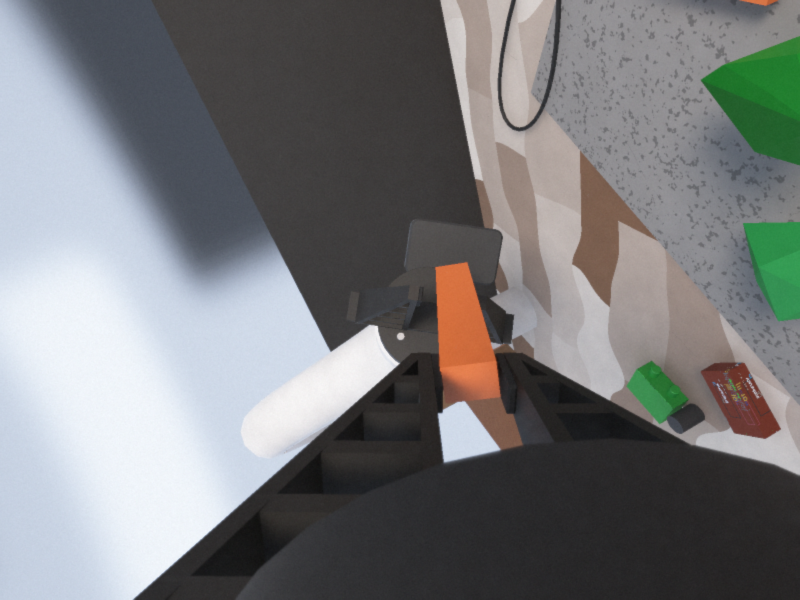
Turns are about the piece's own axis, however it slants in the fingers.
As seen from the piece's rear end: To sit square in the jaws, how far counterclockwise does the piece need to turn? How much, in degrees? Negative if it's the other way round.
-9
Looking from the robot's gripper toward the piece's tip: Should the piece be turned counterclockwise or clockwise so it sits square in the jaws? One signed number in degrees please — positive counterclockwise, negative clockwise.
-9
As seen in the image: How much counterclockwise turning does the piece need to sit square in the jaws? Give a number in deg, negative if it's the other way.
-9
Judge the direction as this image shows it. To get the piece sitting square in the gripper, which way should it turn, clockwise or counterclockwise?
Clockwise
